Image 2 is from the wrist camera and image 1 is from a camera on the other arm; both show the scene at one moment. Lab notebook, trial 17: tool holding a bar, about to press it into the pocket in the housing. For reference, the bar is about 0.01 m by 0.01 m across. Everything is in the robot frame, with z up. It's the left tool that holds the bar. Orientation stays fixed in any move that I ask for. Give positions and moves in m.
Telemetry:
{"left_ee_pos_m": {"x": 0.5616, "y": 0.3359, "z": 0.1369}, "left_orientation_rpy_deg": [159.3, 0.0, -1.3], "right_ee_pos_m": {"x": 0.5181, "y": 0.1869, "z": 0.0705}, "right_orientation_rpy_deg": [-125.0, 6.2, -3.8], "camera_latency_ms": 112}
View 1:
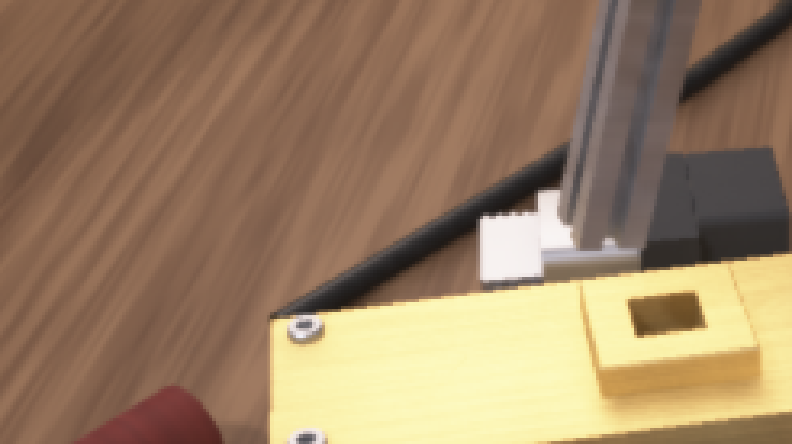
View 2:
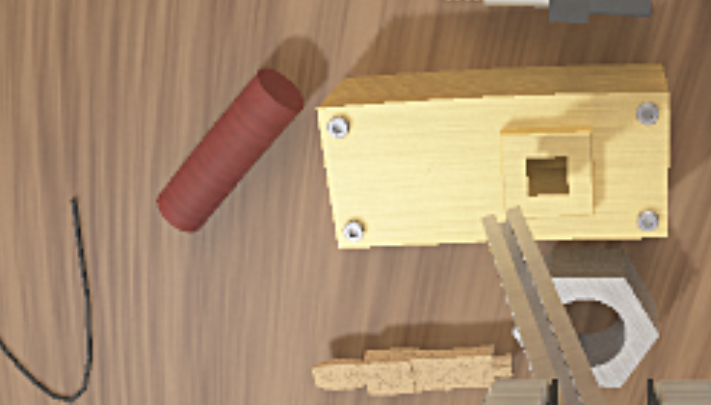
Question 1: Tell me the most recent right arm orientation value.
[-125.0, 6.2, -3.8]
